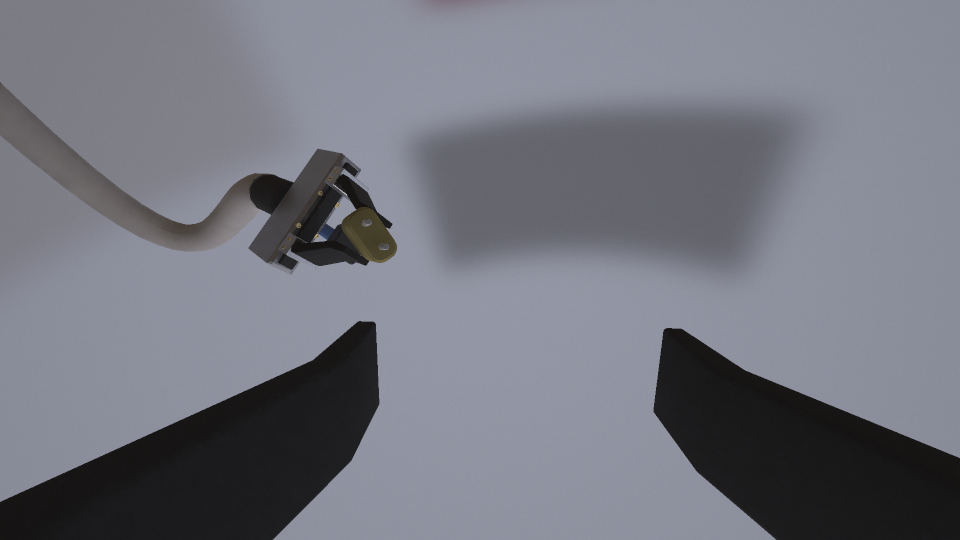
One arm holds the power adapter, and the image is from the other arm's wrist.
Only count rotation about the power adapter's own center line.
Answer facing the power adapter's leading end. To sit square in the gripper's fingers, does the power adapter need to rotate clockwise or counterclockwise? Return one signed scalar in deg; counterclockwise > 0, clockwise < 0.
23

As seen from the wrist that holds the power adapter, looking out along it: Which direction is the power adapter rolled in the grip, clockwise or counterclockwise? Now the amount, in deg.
23° counterclockwise

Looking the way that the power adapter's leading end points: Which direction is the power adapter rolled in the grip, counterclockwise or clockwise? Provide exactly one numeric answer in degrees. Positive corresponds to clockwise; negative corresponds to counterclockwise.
-23
